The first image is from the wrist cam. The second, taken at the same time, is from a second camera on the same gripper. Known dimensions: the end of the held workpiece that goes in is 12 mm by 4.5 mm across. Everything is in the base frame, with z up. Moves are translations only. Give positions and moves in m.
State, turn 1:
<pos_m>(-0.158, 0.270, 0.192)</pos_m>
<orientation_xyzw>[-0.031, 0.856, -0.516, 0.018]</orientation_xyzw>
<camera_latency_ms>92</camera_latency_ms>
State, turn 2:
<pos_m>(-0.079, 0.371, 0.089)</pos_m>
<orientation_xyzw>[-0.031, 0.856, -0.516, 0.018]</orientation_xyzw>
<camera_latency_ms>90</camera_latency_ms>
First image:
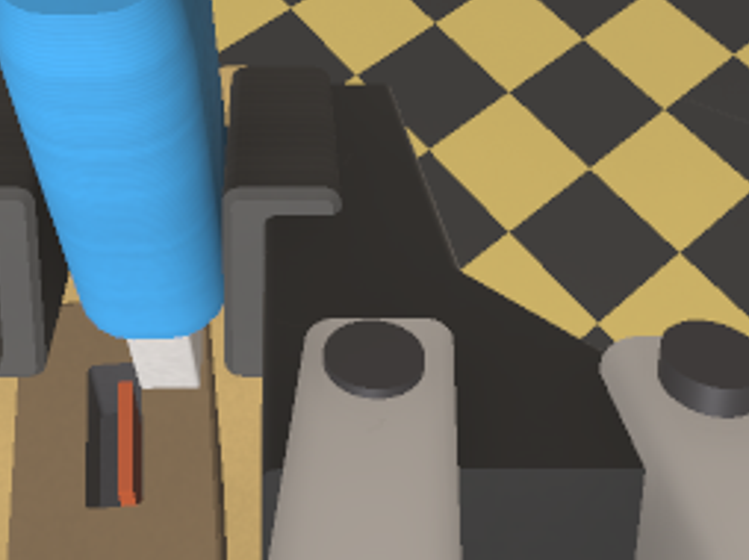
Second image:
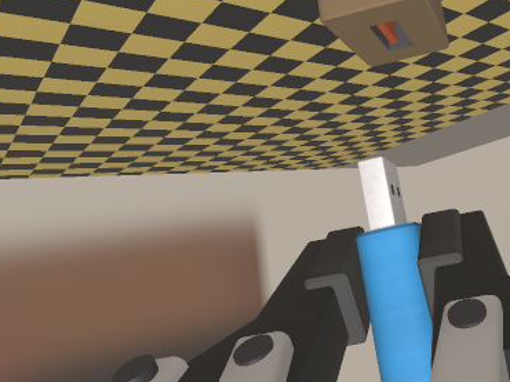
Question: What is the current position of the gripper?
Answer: (-0.079, 0.371, 0.089)

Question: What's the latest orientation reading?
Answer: [-0.031, 0.856, -0.516, 0.018]
